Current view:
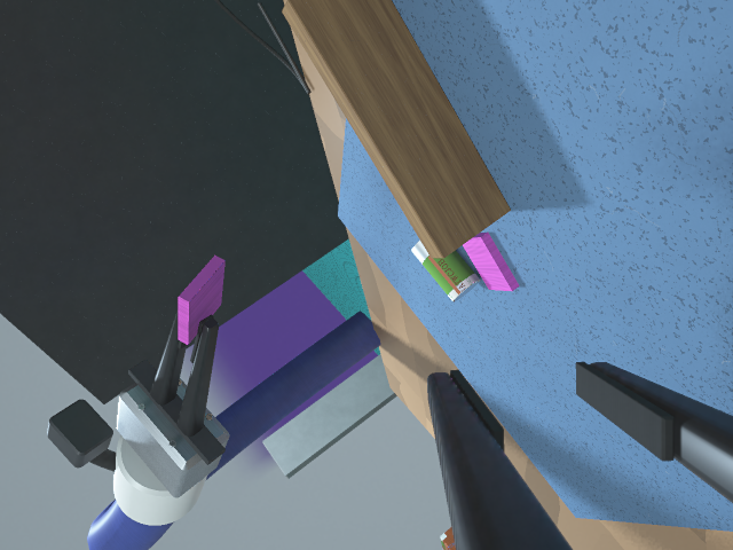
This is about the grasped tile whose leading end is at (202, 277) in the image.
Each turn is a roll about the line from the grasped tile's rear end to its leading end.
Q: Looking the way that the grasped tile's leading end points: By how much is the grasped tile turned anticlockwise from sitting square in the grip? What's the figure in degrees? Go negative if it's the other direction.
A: -17.1
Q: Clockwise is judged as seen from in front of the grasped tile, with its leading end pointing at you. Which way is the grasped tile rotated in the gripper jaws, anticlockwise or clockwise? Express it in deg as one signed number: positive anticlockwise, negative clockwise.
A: 17.1
